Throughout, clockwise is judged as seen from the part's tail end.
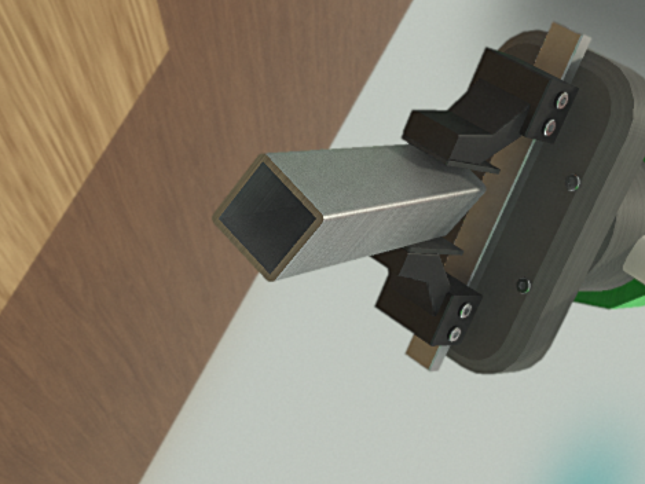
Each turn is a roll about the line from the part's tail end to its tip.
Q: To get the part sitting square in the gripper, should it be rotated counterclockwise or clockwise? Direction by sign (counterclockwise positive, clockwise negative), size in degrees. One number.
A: -19
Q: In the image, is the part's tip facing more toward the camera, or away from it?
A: Toward
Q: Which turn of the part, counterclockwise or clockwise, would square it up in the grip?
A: Clockwise
